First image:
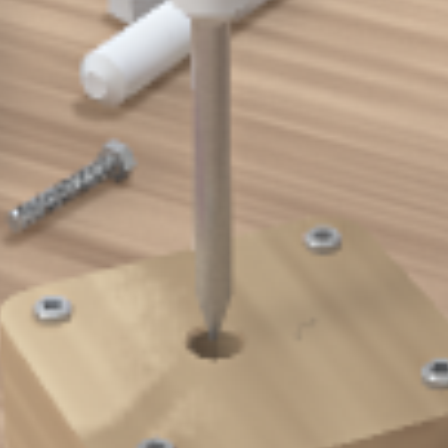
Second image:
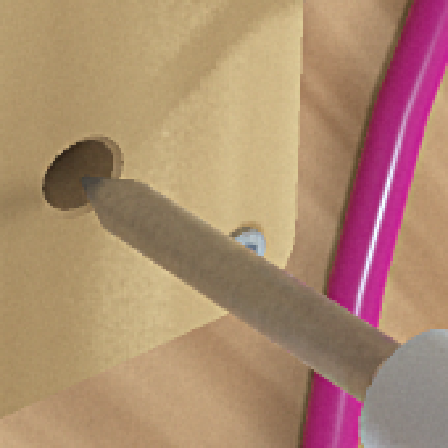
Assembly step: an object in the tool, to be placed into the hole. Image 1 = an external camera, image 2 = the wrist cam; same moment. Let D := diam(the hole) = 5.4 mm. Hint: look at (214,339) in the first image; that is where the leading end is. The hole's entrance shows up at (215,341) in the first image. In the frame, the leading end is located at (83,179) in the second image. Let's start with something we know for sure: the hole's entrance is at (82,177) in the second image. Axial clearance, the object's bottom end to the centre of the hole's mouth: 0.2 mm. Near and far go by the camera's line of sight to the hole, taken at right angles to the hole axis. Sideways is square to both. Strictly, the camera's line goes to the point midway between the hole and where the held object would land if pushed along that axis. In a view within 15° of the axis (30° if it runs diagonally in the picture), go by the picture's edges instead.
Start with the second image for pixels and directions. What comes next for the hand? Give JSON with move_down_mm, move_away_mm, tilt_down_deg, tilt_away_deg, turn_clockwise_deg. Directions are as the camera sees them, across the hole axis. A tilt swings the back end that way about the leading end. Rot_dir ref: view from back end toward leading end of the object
{"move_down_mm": -0.1, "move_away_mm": -0.1, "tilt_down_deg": 0, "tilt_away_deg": 0, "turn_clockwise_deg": 0}
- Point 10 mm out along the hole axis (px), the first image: (213,257)
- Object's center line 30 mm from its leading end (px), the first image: (211,80)
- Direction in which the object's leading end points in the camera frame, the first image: [0.02, 0.91, 0.41]
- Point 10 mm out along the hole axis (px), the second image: (155,223)
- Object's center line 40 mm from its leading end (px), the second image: (422,399)
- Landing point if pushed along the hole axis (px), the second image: (82,178)
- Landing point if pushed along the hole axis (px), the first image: (214,340)
